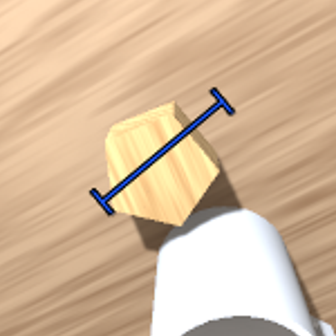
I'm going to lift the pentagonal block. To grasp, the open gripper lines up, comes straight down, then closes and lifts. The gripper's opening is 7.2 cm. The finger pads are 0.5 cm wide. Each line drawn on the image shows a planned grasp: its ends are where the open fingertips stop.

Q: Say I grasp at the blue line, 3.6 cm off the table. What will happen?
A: The fingers miss it, and close on air.
